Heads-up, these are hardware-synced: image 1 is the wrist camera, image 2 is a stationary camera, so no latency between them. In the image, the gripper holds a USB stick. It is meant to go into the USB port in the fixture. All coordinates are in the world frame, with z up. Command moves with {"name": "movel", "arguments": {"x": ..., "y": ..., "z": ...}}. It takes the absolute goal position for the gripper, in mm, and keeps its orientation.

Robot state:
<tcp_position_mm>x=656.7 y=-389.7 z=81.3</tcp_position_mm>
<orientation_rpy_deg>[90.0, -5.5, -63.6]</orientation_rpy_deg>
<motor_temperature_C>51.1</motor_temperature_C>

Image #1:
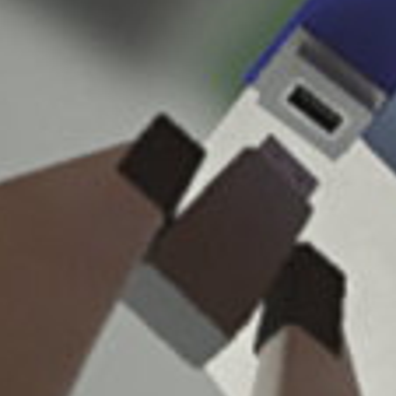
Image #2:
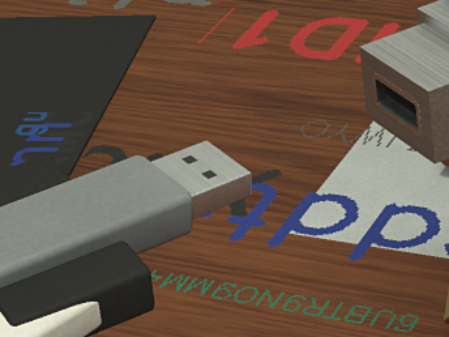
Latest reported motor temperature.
51.1 C
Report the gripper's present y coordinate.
-389.7 mm
